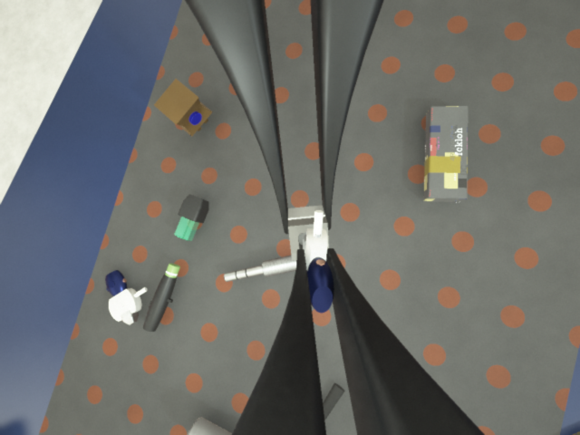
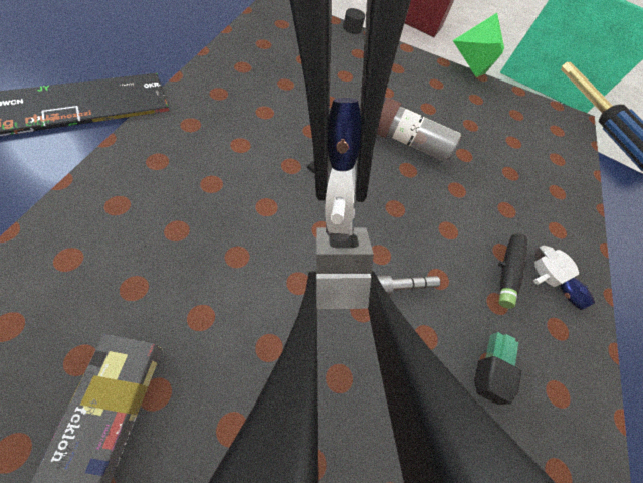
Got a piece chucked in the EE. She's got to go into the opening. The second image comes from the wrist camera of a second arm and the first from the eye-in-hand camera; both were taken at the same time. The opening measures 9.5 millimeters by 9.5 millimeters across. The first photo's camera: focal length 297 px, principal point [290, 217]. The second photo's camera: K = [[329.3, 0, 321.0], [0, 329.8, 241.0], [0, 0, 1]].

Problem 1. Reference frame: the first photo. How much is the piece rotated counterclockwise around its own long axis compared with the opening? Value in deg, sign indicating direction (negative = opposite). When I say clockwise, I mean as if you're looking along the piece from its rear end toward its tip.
-7

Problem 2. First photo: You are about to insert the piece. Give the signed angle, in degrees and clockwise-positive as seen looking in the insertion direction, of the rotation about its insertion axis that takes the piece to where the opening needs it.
-7°

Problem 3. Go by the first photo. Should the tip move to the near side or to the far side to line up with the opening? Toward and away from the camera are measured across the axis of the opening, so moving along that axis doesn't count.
Far side

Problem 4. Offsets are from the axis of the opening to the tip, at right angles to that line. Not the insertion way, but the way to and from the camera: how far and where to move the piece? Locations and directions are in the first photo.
2.2 mm farther from the camera
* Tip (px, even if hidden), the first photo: [312, 239]
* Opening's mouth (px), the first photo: [309, 242]
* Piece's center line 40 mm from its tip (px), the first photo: [321, 295]
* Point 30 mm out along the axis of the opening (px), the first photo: [314, 280]
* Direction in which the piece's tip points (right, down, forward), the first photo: [-0.01, -0.39, 0.92]
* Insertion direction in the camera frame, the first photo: [-0.01, -0.39, 0.92]
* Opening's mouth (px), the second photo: [343, 240]
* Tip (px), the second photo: [339, 239]
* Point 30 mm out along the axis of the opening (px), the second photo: [347, 151]
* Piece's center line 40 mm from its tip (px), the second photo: [344, 109]
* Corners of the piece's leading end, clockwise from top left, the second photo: [333, 235], [346, 236], [345, 242], [332, 241]
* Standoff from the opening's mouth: 1.7 mm
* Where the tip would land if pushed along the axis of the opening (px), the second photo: [339, 243]
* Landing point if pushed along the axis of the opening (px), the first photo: [312, 237]
